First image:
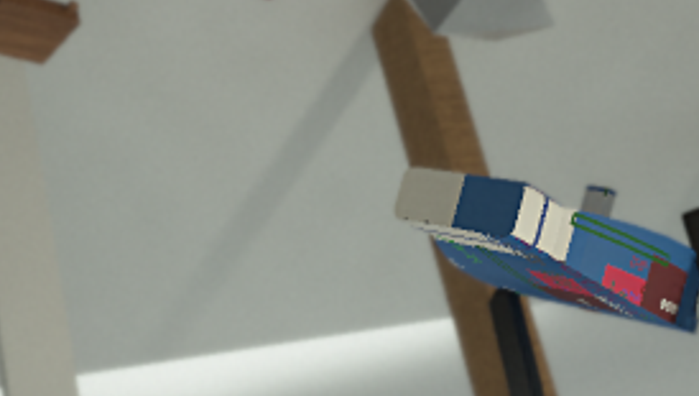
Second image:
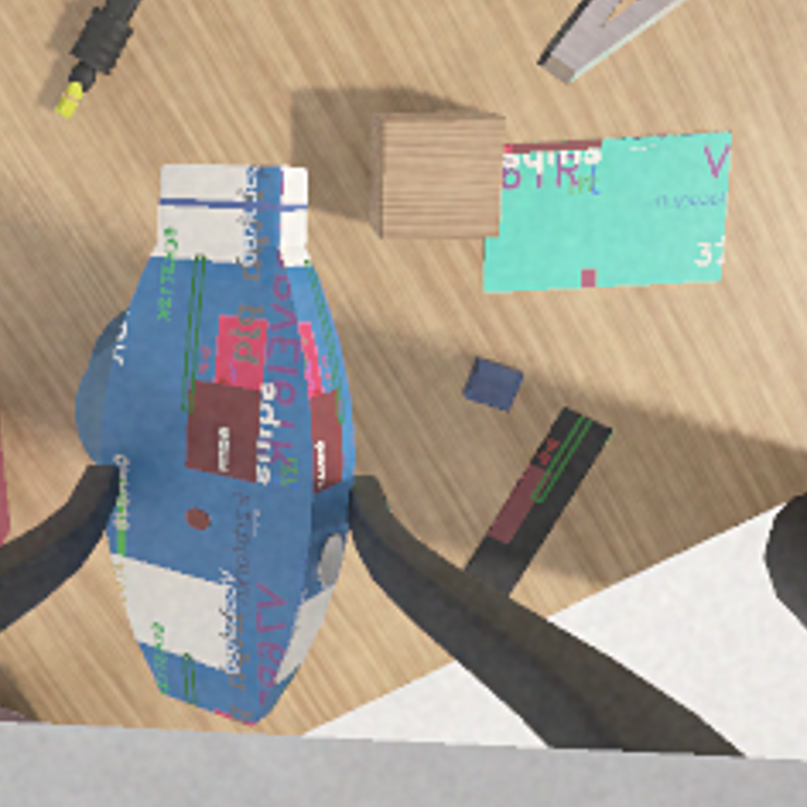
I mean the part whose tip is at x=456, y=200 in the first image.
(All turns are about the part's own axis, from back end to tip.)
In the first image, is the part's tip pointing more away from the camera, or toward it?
Toward

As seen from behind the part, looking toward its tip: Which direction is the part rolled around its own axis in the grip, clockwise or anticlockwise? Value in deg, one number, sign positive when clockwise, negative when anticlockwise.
-32.0

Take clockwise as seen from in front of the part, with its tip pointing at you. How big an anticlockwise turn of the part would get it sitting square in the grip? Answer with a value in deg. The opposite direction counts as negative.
32.0
